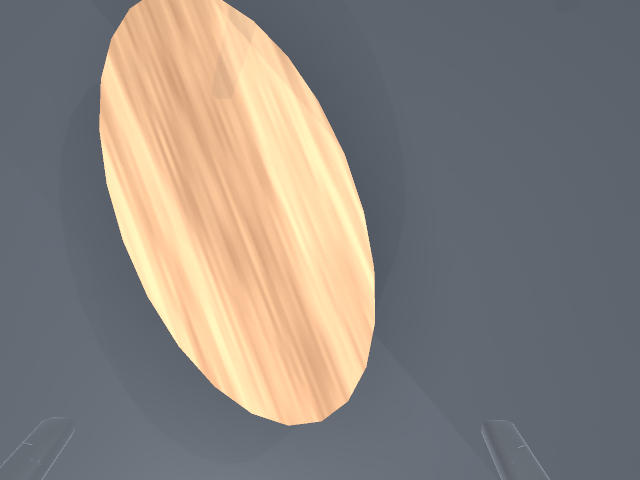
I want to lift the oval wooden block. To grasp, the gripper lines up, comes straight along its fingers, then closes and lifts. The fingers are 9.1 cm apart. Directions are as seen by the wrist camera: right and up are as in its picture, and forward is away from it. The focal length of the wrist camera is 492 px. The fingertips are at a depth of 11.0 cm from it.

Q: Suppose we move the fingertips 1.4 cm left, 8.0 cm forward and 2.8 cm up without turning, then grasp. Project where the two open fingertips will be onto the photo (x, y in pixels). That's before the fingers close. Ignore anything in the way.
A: [141, 273] and [376, 274]

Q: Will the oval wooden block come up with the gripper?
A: Yes
